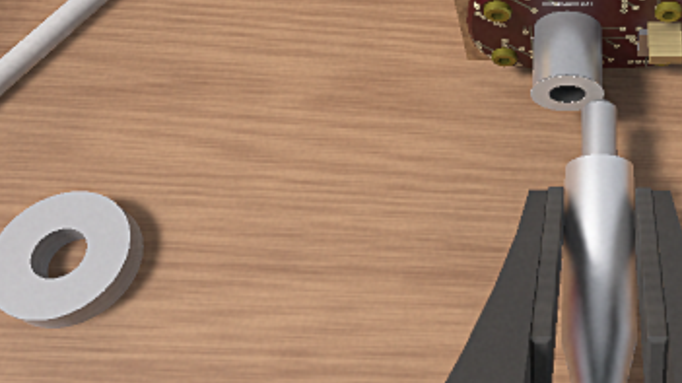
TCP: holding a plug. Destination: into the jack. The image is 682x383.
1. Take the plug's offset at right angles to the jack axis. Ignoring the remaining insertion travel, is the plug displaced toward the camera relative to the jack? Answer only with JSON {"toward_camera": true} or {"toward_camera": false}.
{"toward_camera": false}
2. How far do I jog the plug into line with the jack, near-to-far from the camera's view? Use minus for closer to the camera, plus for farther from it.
-2 mm
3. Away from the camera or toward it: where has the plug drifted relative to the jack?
Away from it
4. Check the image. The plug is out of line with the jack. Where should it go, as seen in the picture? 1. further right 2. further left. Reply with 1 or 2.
2
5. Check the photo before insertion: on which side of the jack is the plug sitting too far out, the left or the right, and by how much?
The right, 5 mm
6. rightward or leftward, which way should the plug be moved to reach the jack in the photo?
leftward
